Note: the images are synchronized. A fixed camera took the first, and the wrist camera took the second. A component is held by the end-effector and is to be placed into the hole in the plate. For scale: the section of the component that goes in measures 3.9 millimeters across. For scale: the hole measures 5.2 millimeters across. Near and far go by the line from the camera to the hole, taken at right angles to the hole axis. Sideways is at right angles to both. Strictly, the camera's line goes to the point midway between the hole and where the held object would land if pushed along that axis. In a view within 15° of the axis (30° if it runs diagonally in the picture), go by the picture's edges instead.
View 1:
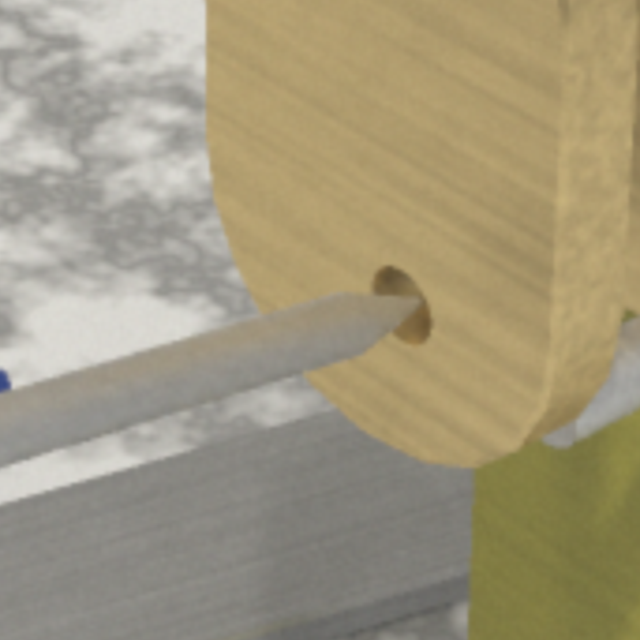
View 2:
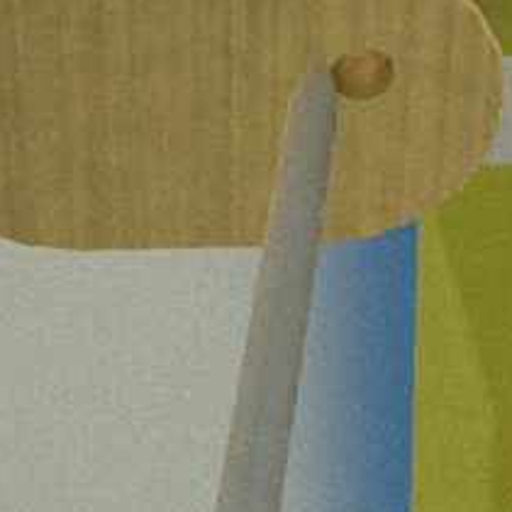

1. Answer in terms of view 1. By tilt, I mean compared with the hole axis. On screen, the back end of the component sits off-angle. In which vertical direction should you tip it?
Down
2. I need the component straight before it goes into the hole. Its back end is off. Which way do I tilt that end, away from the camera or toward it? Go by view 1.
Away from the camera.
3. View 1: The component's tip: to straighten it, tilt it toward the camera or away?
Toward, by 7°.
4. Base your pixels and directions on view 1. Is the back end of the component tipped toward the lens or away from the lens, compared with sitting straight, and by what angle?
Toward the lens, 7°
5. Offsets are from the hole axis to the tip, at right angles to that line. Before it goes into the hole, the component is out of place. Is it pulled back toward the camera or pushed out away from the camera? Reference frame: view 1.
Pulled back
